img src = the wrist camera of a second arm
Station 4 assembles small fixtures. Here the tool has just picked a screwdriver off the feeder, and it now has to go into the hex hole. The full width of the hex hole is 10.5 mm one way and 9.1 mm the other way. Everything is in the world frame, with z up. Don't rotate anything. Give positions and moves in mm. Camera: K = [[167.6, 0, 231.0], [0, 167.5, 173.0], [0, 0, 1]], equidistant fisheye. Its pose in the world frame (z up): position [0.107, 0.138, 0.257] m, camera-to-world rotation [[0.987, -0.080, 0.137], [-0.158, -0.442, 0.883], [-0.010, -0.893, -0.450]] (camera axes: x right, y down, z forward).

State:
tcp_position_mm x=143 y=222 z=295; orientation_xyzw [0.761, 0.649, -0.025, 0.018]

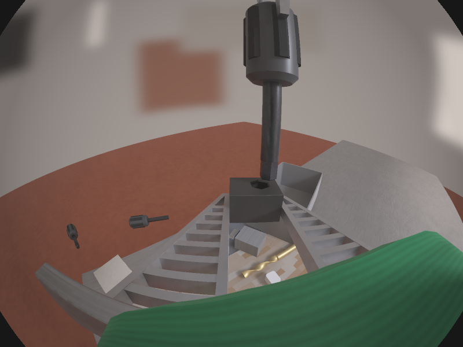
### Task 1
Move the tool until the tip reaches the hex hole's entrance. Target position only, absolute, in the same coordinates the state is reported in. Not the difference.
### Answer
x=138 y=220 z=293
